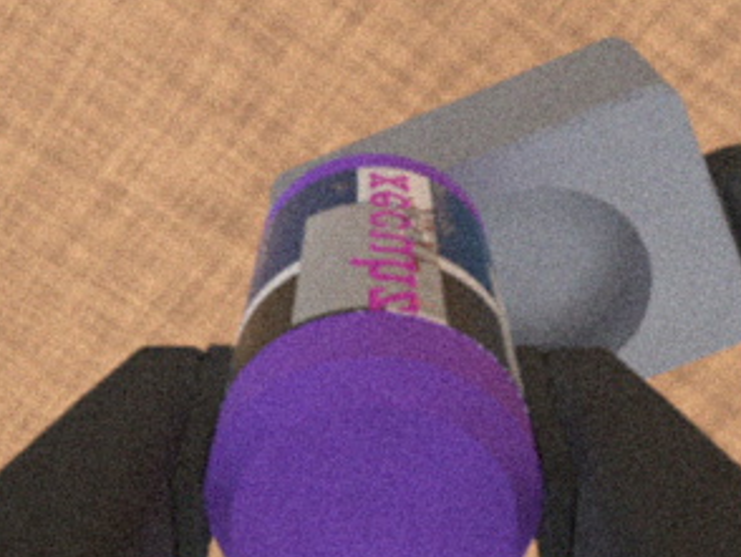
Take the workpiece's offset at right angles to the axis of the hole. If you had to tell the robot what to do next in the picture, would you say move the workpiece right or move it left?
I'd say move it right.
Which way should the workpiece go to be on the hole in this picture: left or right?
right
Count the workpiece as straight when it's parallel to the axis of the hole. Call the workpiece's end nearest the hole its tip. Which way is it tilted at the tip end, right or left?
right
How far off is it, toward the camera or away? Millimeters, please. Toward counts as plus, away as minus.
+10.6 mm
